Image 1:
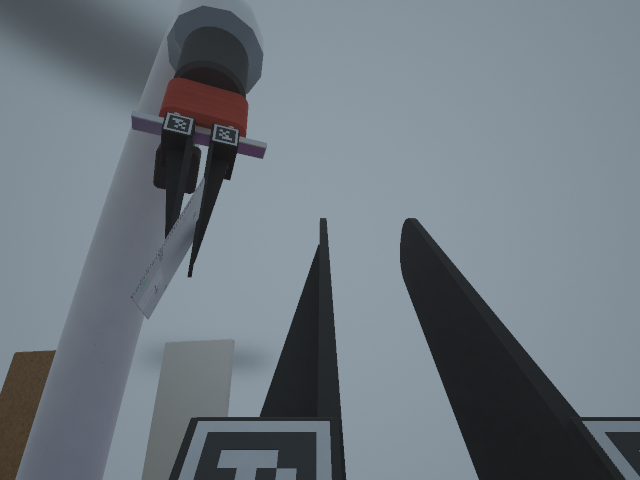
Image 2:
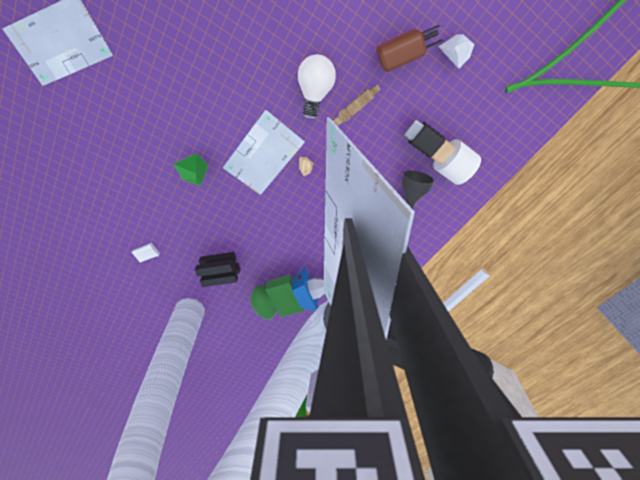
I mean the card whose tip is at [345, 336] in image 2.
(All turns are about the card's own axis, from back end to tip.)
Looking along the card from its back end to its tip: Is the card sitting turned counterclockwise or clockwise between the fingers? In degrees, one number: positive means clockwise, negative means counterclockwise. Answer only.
-19
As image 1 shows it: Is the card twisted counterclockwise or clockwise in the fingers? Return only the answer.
clockwise
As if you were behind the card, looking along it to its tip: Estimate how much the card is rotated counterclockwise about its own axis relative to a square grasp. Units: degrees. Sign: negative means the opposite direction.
+19
